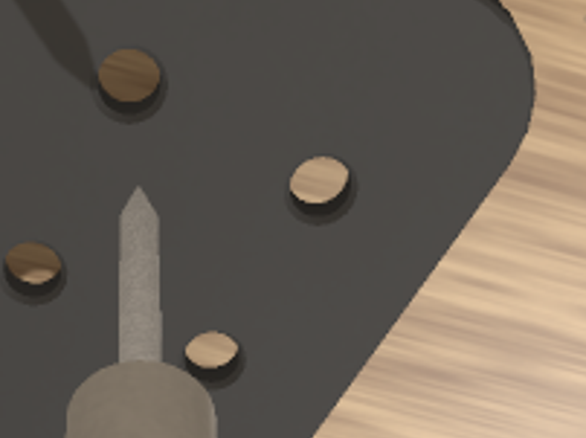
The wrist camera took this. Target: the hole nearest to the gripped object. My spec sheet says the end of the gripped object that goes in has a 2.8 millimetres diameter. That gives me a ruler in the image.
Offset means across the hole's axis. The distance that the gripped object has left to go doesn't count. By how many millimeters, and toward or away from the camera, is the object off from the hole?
5.6 mm away from the camera.
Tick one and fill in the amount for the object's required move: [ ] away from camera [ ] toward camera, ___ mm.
Toward camera, 5.6 mm
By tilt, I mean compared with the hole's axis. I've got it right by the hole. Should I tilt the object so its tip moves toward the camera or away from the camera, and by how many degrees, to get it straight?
Tip away from the camera, 7°
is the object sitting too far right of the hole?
yes
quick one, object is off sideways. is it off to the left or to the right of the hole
to the right
